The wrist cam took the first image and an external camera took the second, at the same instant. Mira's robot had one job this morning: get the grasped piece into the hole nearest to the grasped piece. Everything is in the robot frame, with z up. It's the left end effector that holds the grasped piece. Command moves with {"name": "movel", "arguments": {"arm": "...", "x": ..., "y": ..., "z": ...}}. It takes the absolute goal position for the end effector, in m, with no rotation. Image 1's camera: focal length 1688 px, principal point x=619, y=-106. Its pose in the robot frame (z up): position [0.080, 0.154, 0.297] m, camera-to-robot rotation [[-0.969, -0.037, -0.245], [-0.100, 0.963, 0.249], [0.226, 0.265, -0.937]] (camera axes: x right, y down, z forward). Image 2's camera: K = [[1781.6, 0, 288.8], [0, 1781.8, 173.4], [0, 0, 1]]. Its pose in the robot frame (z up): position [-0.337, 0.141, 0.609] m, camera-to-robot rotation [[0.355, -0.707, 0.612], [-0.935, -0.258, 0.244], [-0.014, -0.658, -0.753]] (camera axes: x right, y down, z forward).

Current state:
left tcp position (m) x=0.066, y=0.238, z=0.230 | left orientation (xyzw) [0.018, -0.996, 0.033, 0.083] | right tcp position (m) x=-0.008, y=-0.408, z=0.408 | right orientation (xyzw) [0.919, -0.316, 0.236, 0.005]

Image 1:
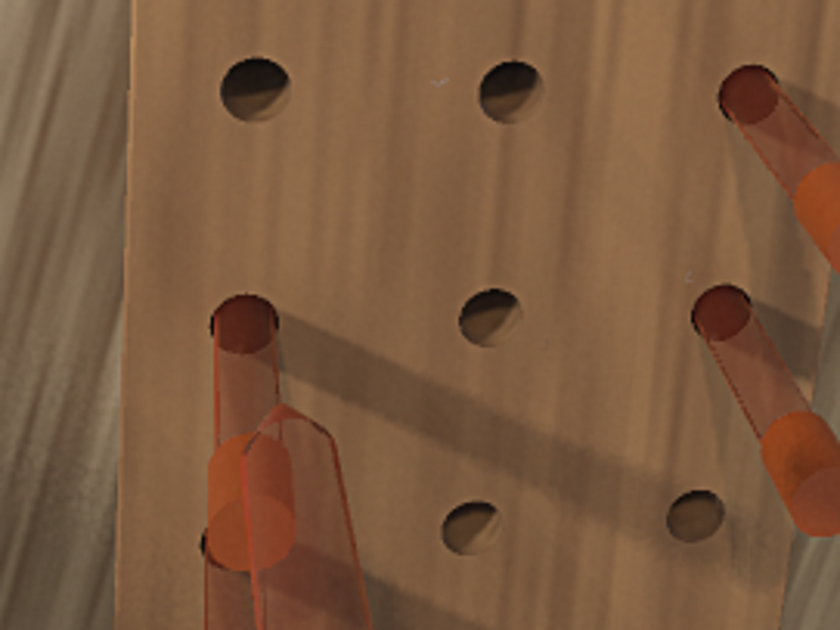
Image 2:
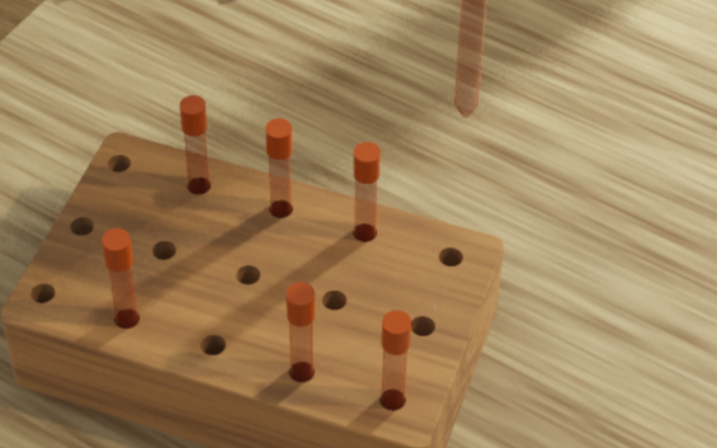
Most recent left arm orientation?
[0.018, -0.996, 0.033, 0.083]

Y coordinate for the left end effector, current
0.238 m
